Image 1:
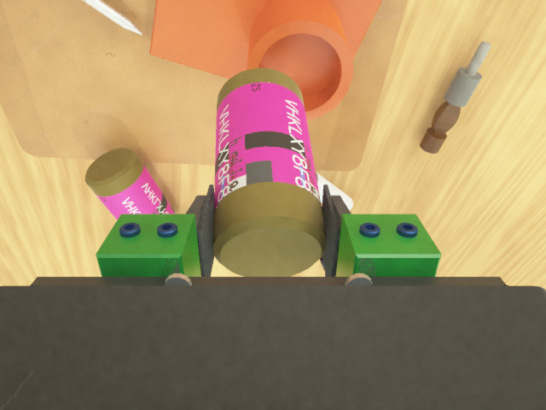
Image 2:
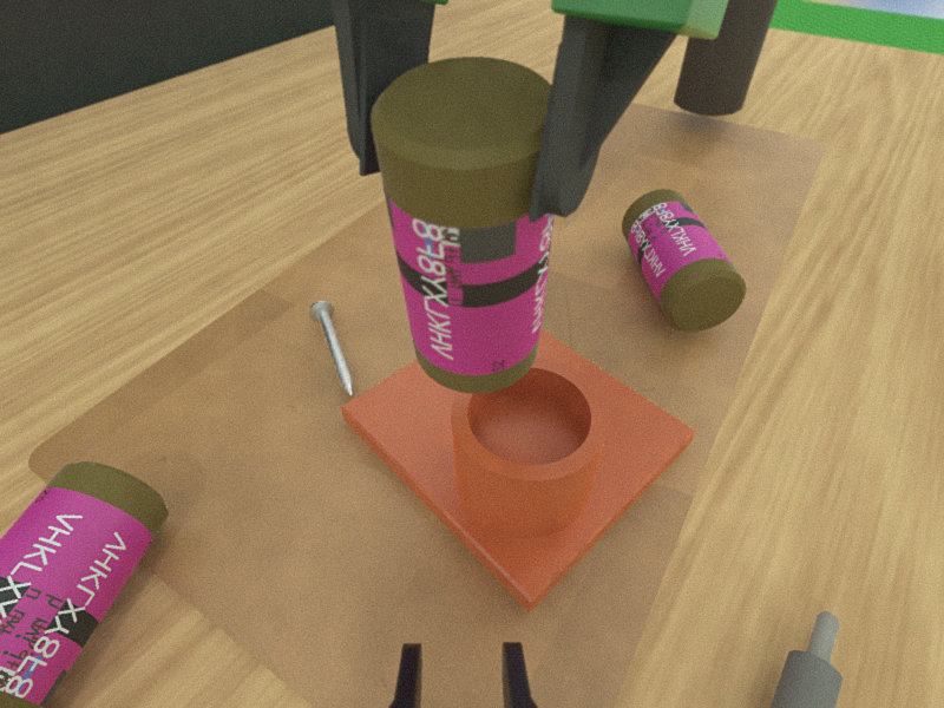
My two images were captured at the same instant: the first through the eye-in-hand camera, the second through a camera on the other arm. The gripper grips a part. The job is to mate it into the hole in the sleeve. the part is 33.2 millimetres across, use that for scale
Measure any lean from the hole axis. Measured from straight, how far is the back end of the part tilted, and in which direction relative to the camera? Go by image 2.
8°, toward the camera

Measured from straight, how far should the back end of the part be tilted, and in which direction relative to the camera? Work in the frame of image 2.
8°, away from the camera

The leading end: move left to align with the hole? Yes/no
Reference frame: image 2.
no

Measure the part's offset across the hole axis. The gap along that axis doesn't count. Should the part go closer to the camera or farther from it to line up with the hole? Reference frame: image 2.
Closer

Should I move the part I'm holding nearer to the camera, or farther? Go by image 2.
I should move it nearer.
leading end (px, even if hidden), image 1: (259, 102)
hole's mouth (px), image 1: (299, 75)
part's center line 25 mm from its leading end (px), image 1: (263, 148)
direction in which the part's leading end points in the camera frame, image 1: [-0.06, -0.81, 0.59]
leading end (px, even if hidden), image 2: (476, 345)
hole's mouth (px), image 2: (529, 412)
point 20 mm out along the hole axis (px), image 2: (533, 364)
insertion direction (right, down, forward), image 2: [0.02, 0.70, 0.71]
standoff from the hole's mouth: 20.1 mm
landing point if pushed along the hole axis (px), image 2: (477, 393)
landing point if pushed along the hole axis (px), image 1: (260, 77)
